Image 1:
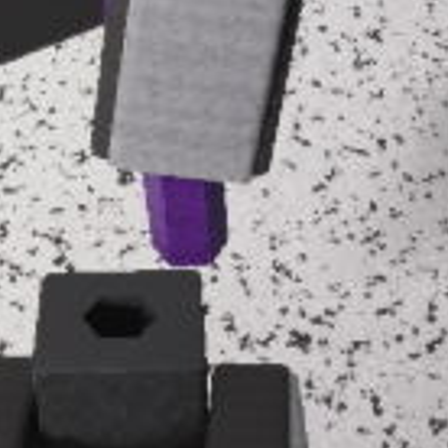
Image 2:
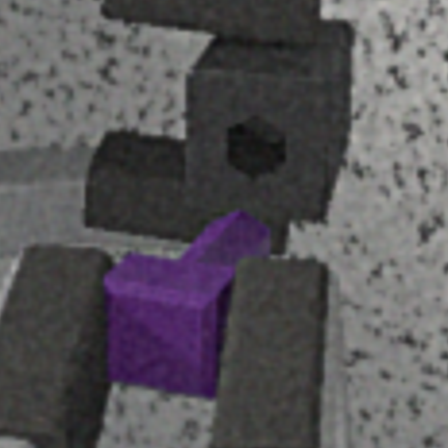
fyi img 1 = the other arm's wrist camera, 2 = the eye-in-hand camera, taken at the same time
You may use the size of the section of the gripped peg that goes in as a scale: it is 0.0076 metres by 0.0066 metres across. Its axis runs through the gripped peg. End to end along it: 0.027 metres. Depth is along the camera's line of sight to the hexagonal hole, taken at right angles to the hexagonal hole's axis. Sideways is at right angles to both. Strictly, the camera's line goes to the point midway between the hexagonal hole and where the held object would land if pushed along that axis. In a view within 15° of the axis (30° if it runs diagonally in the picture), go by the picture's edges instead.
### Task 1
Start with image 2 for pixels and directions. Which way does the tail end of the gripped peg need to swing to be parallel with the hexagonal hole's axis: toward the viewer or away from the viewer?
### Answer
Away

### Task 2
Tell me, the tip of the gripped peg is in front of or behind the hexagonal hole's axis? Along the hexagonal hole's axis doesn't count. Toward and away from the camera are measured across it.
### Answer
Behind

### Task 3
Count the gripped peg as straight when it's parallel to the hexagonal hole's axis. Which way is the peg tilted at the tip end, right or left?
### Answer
Right

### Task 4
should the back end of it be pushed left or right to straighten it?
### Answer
right
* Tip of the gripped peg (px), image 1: (190, 243)
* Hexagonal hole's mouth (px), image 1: (119, 316)
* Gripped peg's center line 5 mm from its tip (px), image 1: (186, 205)
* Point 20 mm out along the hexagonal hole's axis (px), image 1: (109, 149)
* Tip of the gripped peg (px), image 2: (240, 242)
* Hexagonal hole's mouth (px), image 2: (255, 148)
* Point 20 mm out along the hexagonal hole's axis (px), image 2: (219, 223)
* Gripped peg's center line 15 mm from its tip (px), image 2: (196, 296)
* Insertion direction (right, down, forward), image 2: [0.14, -0.31, 0.94]
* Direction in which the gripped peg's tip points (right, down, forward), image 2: [0.24, -0.23, 0.94]
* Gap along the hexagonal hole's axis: 8.9 mm
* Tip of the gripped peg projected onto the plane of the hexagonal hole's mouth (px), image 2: (255, 208)
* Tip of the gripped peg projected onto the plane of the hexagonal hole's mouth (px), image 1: (191, 313)

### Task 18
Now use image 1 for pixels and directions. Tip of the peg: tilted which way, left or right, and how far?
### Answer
4° to the right
